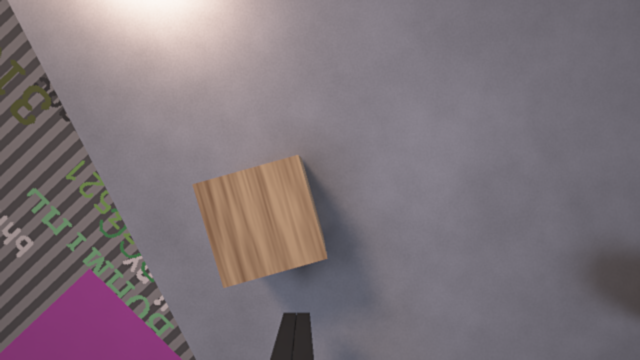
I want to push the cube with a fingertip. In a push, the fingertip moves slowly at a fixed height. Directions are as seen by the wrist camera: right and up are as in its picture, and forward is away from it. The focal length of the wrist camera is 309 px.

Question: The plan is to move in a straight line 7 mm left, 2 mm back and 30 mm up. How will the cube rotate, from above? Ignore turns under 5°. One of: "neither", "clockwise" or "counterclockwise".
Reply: neither
